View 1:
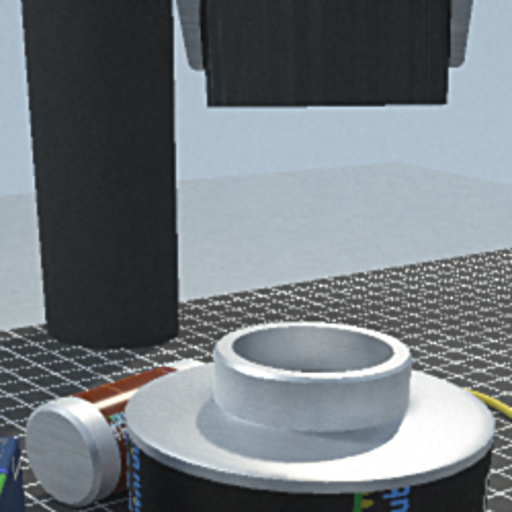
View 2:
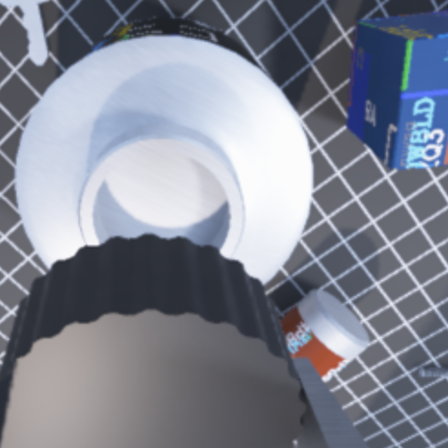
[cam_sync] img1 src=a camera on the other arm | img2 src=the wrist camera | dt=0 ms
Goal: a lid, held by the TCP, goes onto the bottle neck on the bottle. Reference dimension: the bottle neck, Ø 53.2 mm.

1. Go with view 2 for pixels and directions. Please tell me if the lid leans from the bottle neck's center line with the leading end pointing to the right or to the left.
Left

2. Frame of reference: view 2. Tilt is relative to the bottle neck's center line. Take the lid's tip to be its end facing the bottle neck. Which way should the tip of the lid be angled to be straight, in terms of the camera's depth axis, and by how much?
Away from the camera, 6°

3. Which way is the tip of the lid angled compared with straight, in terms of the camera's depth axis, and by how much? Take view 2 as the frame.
Toward the camera, 6°

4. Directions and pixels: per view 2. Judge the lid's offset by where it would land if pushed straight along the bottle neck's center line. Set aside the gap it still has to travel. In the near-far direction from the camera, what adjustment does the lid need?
Move it nearer the camera.

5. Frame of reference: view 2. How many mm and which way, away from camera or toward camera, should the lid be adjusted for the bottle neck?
5 mm toward the camera.
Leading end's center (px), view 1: (327, 106)
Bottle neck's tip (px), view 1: (313, 348)
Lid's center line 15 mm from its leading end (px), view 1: (326, 39)
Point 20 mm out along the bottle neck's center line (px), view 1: (315, 272)
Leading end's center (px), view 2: (147, 347)
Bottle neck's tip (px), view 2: (161, 220)
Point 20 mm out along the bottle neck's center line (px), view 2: (159, 249)
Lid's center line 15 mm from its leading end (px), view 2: (148, 398)
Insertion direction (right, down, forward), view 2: [0.03, -0.53, 0.85]
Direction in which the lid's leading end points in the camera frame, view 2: [-0.03, -0.61, 0.79]
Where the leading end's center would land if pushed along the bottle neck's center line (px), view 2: (155, 234)
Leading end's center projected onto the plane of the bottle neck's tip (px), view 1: (320, 343)
